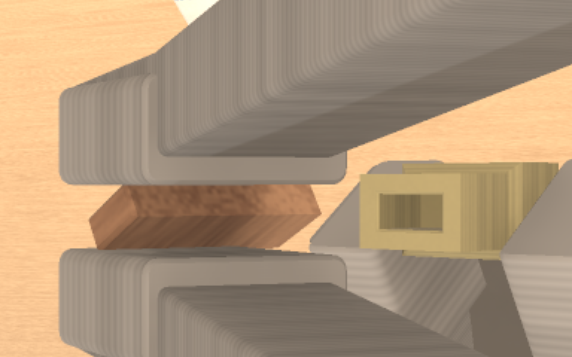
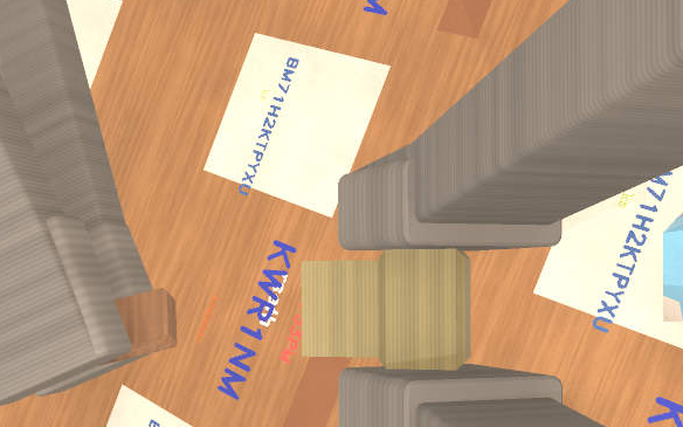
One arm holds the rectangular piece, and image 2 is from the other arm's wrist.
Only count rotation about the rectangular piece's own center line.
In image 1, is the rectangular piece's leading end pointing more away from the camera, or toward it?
Away
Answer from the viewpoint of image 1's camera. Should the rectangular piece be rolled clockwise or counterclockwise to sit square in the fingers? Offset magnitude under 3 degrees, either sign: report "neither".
Clockwise
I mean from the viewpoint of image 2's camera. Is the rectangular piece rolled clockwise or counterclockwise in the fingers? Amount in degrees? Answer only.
Clockwise, 29 degrees
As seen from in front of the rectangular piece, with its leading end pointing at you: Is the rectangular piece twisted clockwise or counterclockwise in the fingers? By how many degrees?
Clockwise, 29 degrees
